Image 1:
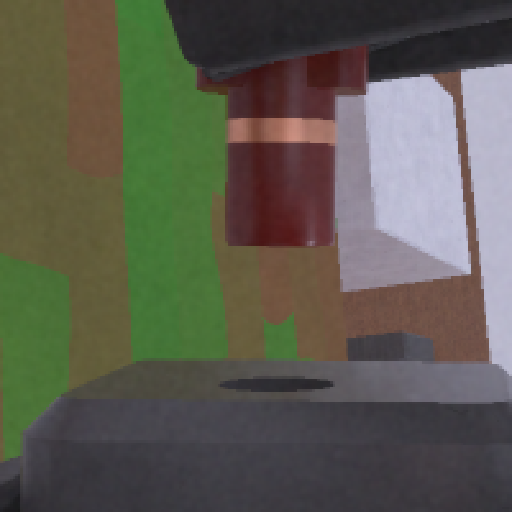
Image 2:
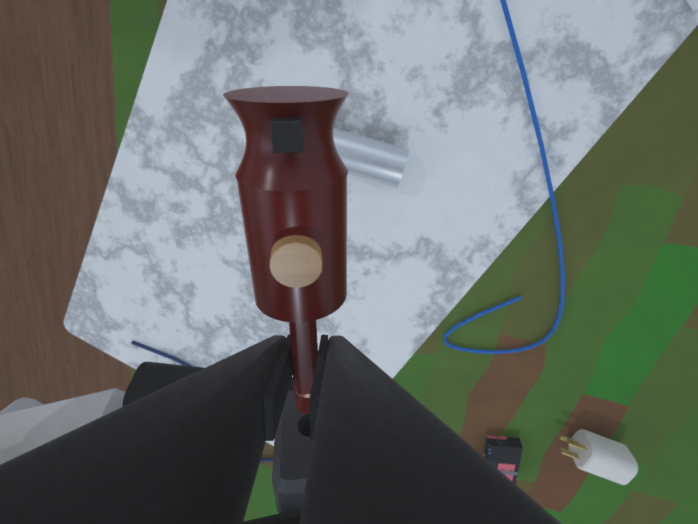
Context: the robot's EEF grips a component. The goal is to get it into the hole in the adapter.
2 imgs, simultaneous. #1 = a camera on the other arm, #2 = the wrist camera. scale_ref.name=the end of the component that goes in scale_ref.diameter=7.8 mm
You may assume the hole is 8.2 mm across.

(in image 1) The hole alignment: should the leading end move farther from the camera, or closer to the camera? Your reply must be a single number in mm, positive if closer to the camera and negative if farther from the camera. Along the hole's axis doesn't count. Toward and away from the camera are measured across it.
0
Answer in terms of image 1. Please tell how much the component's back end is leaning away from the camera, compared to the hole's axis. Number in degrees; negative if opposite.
0
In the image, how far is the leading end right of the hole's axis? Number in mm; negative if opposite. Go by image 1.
0
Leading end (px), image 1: [280, 245]
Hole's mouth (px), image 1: [277, 384]
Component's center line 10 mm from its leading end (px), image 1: [282, 105]
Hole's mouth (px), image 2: [310, 424]
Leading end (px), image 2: [309, 403]
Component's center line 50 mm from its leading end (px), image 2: [298, 255]
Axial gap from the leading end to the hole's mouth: 10 mm
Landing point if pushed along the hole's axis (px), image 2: [310, 424]
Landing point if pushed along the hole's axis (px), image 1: [278, 384]
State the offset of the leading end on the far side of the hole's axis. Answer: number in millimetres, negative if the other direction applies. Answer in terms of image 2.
0
